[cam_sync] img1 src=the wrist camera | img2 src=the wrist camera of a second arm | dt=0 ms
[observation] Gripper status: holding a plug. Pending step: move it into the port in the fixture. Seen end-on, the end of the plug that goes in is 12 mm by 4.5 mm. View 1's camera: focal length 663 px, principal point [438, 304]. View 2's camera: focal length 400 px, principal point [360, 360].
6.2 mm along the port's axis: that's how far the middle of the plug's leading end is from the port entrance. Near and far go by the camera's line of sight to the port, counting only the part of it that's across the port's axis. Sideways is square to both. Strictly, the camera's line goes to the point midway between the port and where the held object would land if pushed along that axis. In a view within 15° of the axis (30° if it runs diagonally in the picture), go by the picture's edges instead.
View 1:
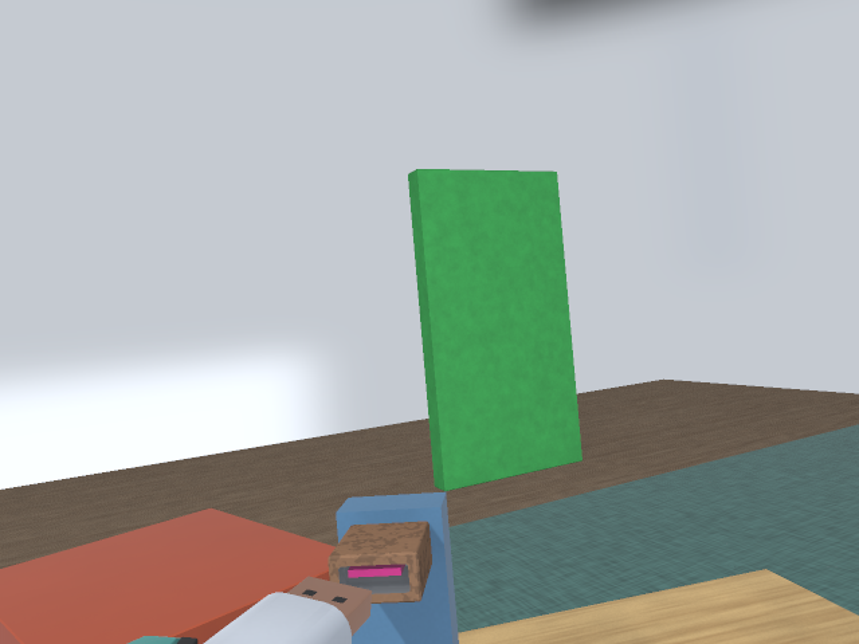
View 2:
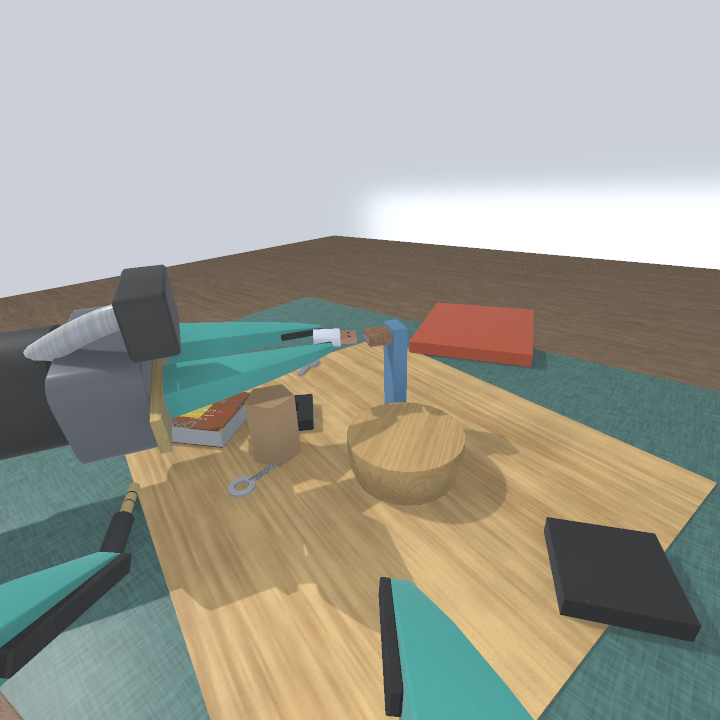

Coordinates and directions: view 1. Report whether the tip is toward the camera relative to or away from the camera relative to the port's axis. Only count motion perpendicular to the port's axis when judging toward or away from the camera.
away

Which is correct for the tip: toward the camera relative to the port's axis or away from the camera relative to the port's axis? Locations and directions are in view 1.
away

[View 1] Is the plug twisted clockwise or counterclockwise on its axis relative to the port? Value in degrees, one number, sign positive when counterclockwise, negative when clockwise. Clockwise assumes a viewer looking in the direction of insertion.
-10

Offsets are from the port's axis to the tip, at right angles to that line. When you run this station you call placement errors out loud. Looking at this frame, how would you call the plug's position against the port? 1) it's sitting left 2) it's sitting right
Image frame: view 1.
1
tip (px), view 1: [338, 595]
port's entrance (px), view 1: [374, 579]
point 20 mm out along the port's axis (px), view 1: [346, 635]
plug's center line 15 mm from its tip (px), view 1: [294, 636]
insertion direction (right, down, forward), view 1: [0.10, 0.00, 0.99]
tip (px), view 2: [356, 336]
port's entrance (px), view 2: [366, 337]
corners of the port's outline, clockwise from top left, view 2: [363, 331], [368, 337], [369, 344], [364, 338]
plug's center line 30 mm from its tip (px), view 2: [315, 338]
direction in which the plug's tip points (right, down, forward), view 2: [0.99, -0.04, 0.09]
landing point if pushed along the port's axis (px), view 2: [364, 335]
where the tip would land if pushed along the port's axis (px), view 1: [347, 580]

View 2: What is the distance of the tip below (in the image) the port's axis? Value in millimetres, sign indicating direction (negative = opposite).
-2

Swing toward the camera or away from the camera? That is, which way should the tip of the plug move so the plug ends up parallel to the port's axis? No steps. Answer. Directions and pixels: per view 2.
away

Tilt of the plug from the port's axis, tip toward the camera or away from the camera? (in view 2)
toward
